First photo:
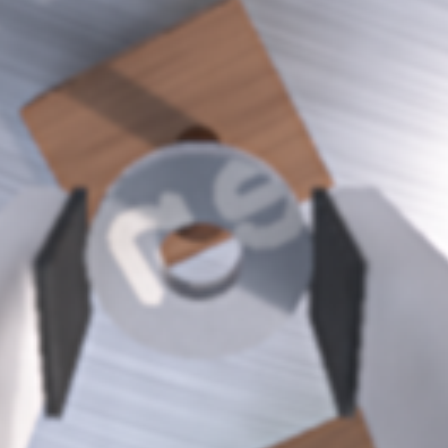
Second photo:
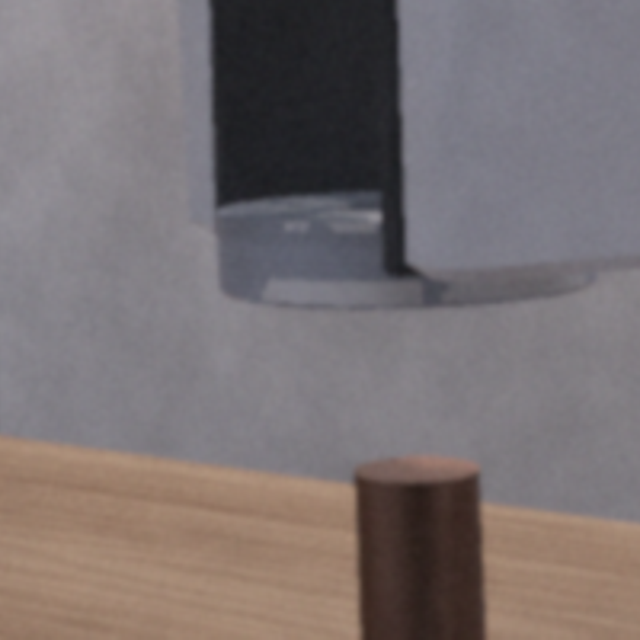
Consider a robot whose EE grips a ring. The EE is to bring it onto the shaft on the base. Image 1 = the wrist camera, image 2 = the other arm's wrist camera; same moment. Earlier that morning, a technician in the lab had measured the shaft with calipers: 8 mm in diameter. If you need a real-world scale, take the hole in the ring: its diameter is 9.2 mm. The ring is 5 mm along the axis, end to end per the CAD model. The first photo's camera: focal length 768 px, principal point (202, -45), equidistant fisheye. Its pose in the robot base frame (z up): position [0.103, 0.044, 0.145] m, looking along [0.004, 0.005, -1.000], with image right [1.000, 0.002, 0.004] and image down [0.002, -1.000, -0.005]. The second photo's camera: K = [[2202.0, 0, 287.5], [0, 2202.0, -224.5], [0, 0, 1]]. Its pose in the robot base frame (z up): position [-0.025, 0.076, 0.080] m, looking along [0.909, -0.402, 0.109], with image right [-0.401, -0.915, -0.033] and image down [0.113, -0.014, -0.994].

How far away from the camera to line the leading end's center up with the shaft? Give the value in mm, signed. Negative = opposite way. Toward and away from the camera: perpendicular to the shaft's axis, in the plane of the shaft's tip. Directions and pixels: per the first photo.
0.1
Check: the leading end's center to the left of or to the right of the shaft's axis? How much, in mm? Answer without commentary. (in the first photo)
right, 0.1 mm
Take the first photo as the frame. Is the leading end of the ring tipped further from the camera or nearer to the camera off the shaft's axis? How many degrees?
0 deg
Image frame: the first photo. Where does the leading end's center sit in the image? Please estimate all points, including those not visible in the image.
(199, 245)
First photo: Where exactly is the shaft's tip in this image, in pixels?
(198, 214)
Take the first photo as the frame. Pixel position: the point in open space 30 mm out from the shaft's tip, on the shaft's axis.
(198, 320)
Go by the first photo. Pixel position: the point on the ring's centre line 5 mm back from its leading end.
(199, 262)
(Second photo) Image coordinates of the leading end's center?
(407, 285)
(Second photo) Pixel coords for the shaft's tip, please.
(416, 469)
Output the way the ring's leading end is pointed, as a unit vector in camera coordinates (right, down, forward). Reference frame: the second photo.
[0.04, 0.99, -0.11]
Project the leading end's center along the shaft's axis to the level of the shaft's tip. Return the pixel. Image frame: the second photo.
(414, 468)
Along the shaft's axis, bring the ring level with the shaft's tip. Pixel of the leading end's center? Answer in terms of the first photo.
(199, 213)
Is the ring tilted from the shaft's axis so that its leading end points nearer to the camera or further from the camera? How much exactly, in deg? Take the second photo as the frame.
0 deg
